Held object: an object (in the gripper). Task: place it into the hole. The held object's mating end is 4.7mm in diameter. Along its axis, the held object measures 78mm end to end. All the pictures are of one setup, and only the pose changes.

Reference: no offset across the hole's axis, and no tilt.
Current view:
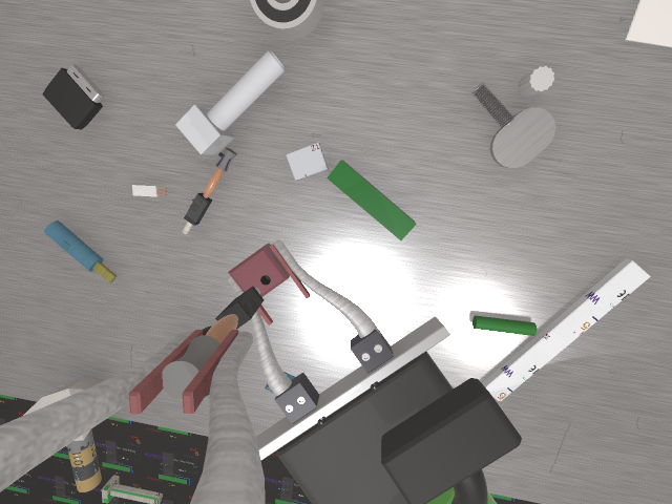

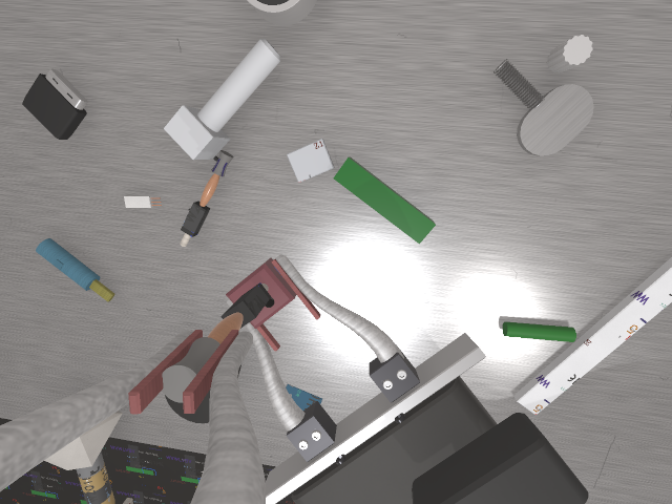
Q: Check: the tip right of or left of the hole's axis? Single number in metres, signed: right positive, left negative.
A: -0.0022
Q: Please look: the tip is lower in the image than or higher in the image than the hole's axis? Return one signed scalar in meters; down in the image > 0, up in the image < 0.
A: -0.0066
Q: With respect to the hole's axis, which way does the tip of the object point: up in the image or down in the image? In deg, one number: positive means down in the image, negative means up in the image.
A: -1

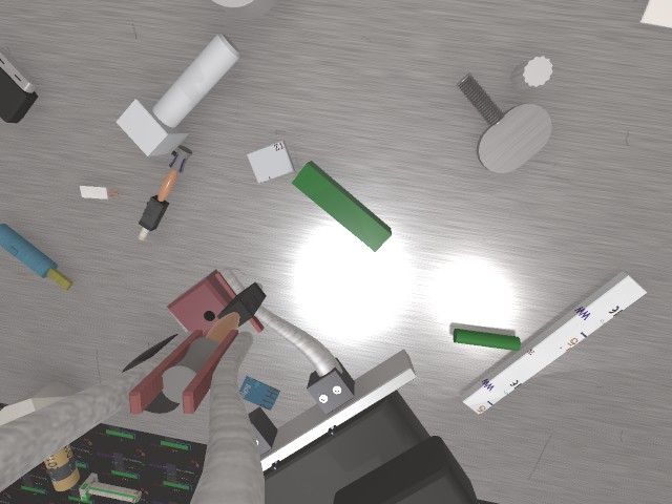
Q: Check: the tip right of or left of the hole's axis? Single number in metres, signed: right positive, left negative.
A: 0.0232
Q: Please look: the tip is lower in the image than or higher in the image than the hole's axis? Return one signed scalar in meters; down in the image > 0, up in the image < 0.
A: -0.0139
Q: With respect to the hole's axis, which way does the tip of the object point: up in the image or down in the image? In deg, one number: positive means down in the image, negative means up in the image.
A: 3

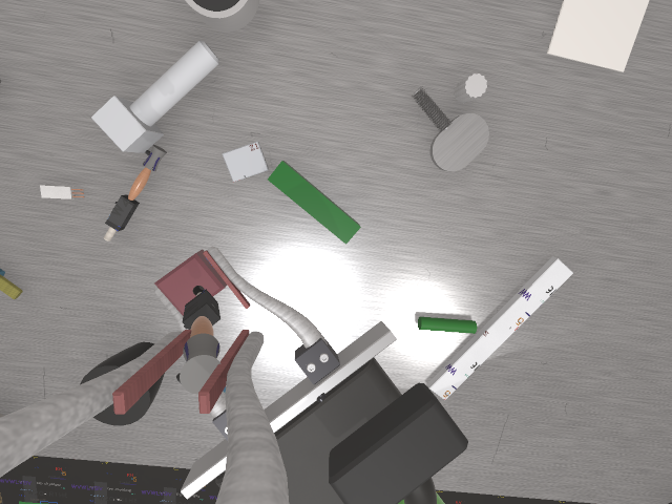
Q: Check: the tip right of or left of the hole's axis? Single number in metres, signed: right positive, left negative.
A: 0.0037
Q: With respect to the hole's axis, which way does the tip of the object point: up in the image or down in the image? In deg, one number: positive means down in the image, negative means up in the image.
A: 1
